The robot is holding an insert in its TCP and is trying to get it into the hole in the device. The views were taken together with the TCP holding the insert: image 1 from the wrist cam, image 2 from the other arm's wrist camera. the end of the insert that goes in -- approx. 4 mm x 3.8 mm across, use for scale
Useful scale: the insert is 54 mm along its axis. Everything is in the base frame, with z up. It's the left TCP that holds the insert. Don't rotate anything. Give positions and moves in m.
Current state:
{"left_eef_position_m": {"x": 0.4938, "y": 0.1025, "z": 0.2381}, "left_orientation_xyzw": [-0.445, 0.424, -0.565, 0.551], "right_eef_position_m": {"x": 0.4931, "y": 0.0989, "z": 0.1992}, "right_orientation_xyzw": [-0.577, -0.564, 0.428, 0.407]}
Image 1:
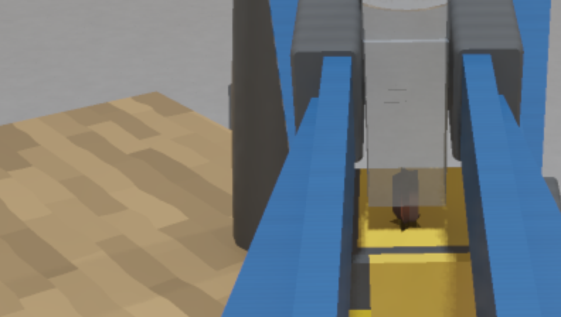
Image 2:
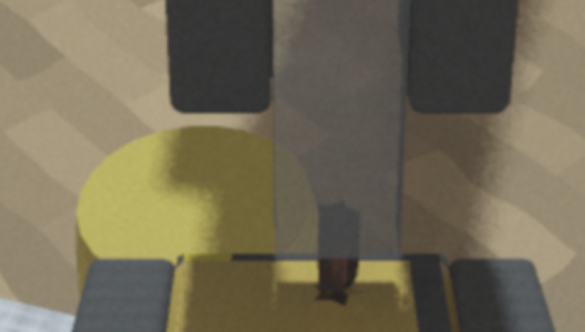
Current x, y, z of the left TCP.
{"x": 0.4938, "y": 0.1025, "z": 0.2381}
